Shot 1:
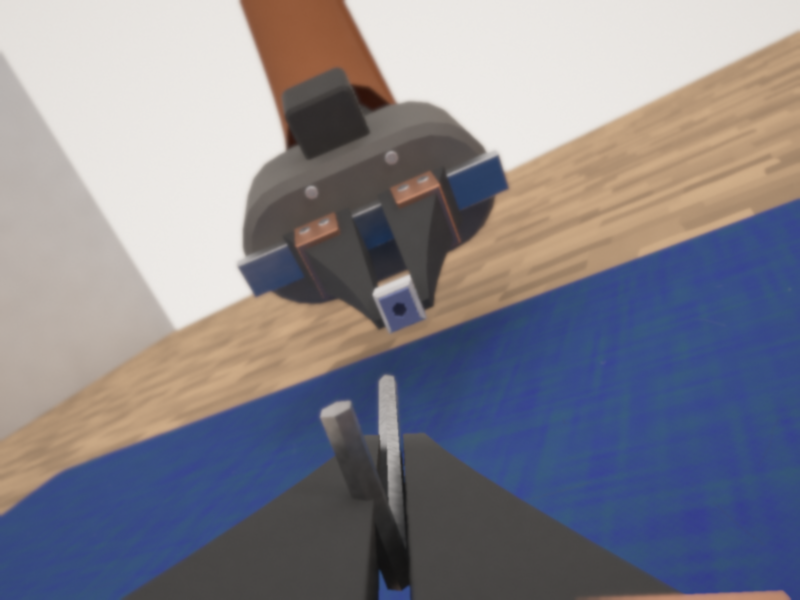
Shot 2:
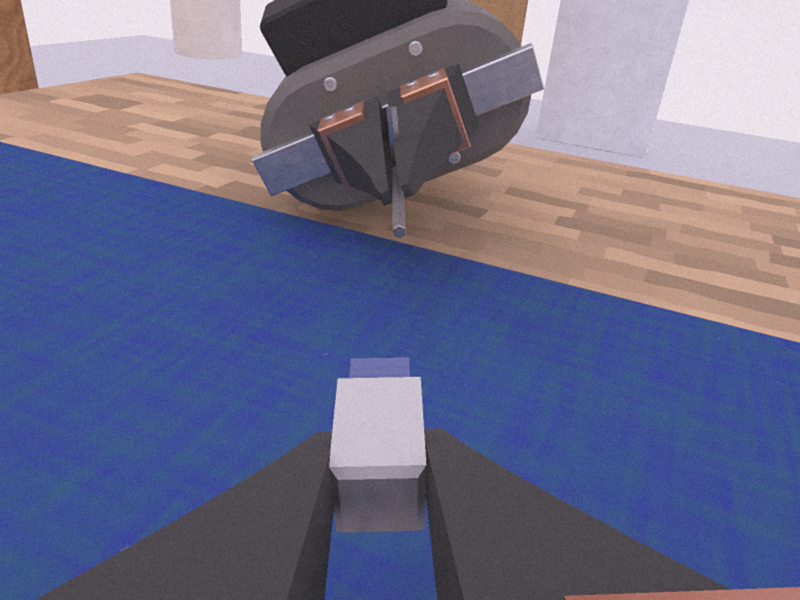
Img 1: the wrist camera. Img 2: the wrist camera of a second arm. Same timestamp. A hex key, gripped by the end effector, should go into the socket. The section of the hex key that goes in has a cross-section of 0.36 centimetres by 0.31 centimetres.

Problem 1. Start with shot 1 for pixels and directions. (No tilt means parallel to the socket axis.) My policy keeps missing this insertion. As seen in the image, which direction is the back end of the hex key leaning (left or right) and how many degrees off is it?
Right, 2 degrees
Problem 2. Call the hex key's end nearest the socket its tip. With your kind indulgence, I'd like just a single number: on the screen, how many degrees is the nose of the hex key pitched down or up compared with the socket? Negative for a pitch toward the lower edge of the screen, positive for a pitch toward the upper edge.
+6°
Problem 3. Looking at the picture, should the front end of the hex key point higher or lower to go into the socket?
lower
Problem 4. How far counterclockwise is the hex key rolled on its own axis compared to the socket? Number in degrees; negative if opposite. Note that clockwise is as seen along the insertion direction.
-5
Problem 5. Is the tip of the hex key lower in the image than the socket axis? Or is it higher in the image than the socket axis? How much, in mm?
lower, 5.4 mm
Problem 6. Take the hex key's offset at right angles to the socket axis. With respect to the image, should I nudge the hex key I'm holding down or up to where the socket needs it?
up
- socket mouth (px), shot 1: [399, 310]
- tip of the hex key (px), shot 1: [387, 382]
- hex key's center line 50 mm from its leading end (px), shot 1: [394, 538]
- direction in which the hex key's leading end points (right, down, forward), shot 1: [-0.04, -0.24, 0.97]
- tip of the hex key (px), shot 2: [399, 231]
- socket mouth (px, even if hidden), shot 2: [380, 381]
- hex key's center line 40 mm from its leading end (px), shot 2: [397, 182]
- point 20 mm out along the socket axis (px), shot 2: [381, 310]
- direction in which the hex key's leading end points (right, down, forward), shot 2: [0.02, 0.47, -0.88]
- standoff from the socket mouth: 59.2 mm
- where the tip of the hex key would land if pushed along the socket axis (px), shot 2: [404, 400]
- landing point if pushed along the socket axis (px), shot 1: [393, 328]
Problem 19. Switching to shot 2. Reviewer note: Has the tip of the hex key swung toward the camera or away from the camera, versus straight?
The tip has swung 6° toward the camera.
